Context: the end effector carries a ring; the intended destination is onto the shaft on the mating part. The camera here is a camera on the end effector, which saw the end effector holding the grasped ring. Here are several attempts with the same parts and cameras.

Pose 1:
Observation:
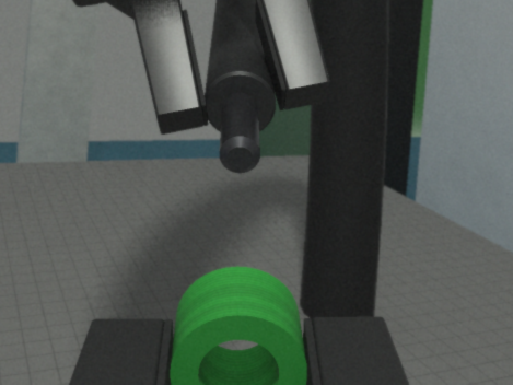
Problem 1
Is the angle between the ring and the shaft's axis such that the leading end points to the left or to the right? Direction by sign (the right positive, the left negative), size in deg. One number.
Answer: -1
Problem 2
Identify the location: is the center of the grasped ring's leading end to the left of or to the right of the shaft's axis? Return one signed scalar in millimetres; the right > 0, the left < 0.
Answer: 0
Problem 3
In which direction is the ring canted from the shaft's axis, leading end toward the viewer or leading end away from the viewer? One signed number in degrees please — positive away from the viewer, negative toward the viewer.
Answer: 2
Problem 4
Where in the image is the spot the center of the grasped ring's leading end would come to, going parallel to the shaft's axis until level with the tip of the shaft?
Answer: (238, 192)

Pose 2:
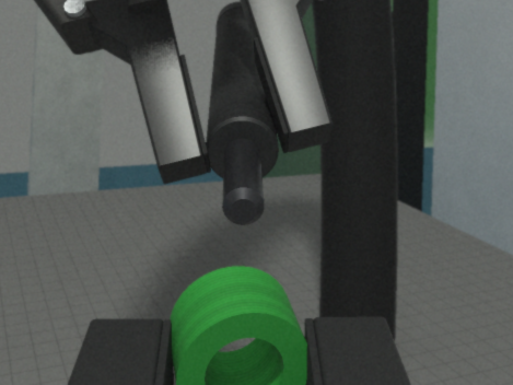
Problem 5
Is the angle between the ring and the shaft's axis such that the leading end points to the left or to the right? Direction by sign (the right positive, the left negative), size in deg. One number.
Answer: -11
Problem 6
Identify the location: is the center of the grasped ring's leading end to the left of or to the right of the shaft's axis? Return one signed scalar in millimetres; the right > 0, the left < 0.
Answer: -2
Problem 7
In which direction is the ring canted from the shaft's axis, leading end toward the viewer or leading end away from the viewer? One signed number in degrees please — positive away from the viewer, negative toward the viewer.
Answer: 2
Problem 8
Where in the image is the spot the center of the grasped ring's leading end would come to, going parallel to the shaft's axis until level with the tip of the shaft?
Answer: (231, 210)

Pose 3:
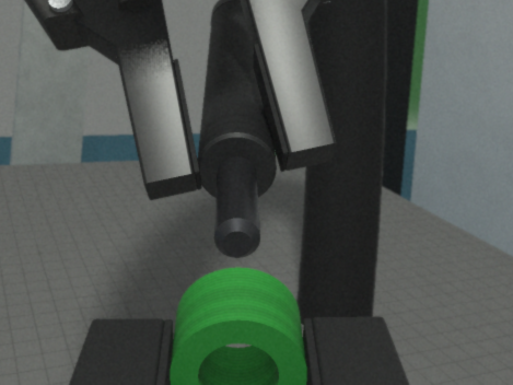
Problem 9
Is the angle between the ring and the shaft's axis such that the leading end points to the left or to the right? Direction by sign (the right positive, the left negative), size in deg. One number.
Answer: 0
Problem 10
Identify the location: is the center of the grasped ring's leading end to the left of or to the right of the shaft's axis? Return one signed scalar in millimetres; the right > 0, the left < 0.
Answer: 0
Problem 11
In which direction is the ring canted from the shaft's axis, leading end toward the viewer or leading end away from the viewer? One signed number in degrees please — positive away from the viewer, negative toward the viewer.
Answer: 0
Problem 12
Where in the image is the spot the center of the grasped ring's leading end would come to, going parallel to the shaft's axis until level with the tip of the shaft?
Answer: (237, 243)
